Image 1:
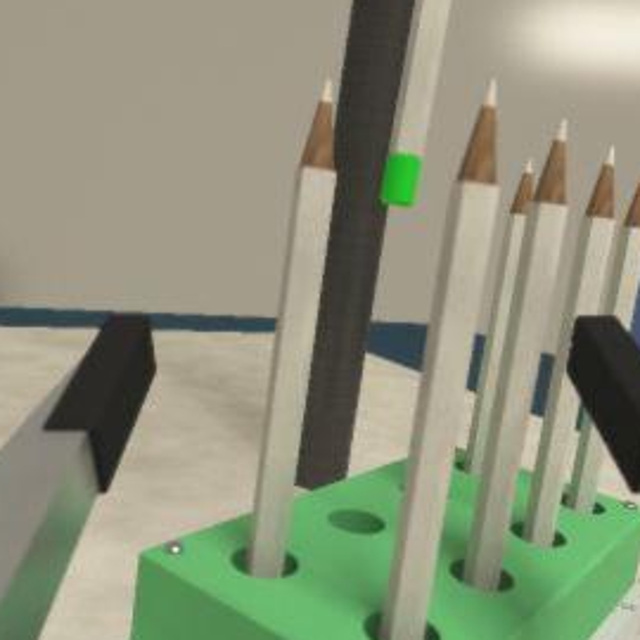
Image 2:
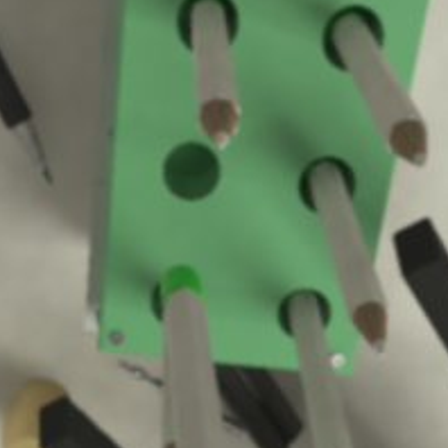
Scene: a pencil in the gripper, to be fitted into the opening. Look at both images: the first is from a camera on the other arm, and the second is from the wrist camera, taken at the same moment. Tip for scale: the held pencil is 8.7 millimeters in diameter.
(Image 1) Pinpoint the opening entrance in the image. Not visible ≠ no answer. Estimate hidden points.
[356, 521]

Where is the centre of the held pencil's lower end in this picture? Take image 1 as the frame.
[396, 205]

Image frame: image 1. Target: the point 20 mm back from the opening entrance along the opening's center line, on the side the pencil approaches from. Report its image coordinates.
[367, 450]

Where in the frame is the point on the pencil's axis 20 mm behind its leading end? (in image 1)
[410, 126]

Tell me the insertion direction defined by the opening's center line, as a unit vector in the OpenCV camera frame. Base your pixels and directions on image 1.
[-0.14, 0.98, 0.15]

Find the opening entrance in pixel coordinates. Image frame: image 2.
[191, 171]

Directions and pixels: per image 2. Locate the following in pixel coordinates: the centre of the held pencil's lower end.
[180, 282]

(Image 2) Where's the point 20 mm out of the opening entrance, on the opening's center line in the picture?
[192, 195]

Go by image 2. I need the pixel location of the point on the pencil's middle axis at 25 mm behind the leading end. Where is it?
[186, 332]

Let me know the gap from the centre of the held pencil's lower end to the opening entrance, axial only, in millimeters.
85.0

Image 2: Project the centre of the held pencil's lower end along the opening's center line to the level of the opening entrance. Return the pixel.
[178, 162]

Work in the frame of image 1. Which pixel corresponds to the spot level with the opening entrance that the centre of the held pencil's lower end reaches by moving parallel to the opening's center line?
[350, 514]

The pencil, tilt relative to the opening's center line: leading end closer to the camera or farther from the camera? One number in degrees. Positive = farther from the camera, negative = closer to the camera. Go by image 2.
-0.9

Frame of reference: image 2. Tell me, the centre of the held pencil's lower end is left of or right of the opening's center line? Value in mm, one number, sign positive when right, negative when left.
-3.3

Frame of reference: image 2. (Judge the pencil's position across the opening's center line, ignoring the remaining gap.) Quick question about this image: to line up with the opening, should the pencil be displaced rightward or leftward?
It should be displaced rightward.

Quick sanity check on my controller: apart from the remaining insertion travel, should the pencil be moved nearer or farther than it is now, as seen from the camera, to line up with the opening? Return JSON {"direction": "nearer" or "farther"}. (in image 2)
{"direction": "farther"}

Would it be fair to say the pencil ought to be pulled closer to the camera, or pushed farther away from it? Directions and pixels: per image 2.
pushed

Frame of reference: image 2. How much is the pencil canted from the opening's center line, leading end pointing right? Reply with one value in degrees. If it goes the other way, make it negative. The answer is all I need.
-2.4

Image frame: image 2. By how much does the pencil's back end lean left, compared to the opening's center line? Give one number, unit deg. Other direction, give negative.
-2.4

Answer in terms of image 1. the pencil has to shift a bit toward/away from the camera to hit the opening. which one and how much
toward, 3.7 mm

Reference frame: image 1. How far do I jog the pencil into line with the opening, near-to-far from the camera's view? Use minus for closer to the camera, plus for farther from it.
-3.7 mm

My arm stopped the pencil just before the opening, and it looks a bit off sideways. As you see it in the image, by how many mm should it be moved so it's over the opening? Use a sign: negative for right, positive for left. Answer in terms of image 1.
-2.0 mm

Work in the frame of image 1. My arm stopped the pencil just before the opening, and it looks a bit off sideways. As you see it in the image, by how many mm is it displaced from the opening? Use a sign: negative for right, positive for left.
+2.0 mm
